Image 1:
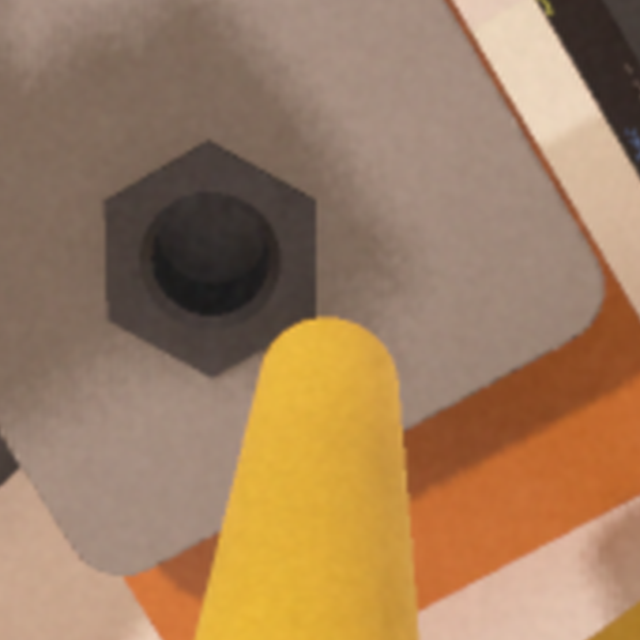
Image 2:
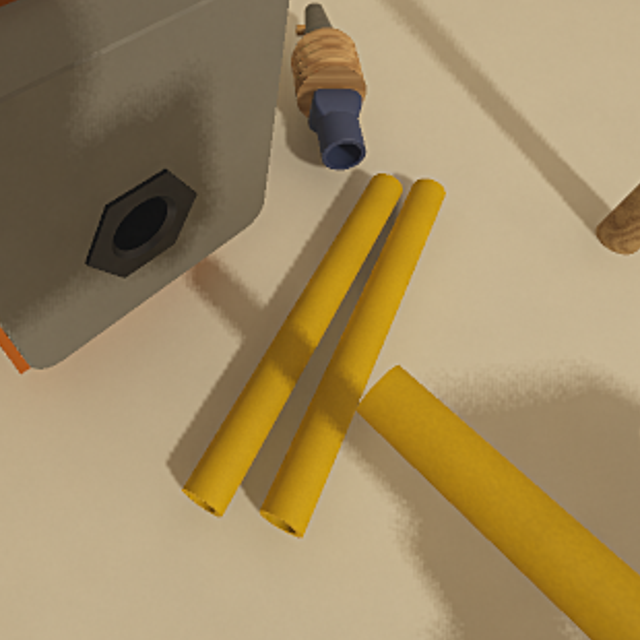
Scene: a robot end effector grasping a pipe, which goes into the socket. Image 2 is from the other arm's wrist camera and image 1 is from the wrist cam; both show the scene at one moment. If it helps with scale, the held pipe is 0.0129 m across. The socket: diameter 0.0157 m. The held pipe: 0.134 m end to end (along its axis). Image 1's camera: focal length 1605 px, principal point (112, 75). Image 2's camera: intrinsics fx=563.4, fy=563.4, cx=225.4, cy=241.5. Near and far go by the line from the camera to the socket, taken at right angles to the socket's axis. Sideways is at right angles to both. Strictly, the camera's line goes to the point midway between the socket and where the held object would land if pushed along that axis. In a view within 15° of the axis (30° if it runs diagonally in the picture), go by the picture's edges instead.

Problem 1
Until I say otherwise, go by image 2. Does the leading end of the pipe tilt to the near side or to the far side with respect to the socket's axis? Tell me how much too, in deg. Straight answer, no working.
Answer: far side, 5°

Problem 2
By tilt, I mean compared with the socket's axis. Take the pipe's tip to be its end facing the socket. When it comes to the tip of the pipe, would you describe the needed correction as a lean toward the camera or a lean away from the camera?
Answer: Toward

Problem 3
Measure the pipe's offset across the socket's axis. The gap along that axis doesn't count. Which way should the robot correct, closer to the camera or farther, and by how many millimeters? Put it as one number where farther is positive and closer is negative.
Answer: -8.4 mm
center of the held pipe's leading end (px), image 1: (328, 385)
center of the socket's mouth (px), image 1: (210, 261)
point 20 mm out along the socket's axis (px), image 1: (206, 301)
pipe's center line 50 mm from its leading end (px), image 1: (311, 597)
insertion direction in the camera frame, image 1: [0.08, -0.12, 0.99]
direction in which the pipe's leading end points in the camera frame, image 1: [0.15, -0.08, 0.99]
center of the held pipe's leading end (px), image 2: (378, 388)
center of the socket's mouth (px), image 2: (145, 228)
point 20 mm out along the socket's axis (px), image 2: (200, 283)
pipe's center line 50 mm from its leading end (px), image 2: (621, 612)
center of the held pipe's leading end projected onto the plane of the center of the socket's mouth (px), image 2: (186, 211)
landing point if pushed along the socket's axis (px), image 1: (305, 240)
